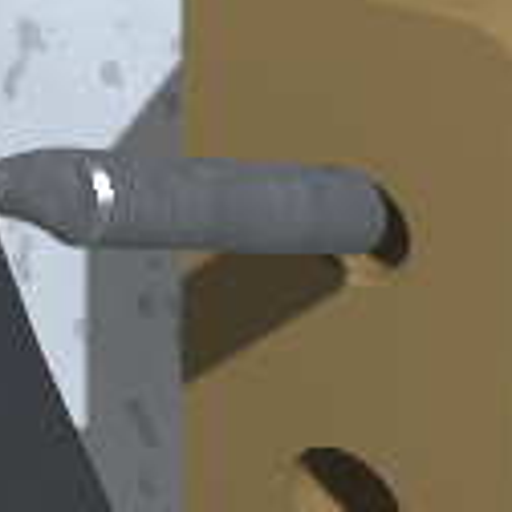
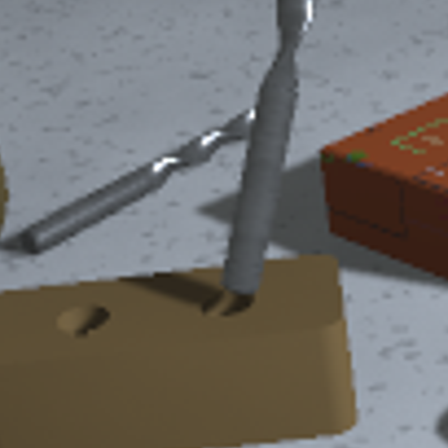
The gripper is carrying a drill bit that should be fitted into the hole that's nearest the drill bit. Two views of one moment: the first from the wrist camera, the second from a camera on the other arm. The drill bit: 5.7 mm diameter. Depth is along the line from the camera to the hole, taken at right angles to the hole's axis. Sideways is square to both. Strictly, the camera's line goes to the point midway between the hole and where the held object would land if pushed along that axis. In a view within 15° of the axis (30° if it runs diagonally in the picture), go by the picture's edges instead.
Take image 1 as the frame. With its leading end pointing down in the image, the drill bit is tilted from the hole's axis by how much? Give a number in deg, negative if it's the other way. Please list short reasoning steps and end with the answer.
Leading end at [350, 211]
30 mm back along its center line: [70, 196]
If it were straight, that would be at [142, 400]
The difference has a component of 198.5 px up in the image
At about 19.32 px/mm, that's 198.5 / 19.32 = 10.3 mm
Its tail end leans asin(10.3 / 30) = 20° that way, so its leading end points down in the image
Answer: 20

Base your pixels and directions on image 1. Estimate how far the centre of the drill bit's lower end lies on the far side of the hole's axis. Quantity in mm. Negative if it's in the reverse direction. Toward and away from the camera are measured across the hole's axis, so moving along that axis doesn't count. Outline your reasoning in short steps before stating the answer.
Image 1: leading end at [350, 211], hole at [347, 225]
Image 2: leading end at [239, 289], hole at [225, 302]
Let g be the gap along the axis, d the offset away from image 1's camera, and s the offset downward in image 1
s ≈ -0.5 mm
In image 1 it looks -0.9 mm out along the axis: 0.55 g + 0.84 d = -0.9
In image 2 it looks 1.5 mm out along the axis: 0.89 g + 0.3 d - 0.34 s = 1.5
Solving: g = 2.4 mm, d = -2.6 mm
Answer: -2.6
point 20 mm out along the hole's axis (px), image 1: [220, 342]
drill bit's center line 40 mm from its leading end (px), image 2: [293, 18]
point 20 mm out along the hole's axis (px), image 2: [204, 177]
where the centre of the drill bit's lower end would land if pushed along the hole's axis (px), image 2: [241, 304]
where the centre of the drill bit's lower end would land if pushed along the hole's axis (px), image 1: [364, 198]

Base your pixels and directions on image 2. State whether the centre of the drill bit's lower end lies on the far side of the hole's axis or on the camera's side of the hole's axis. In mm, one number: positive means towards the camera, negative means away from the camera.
1.3

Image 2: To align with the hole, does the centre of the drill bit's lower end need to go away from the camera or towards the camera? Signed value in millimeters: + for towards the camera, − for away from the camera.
-1.3
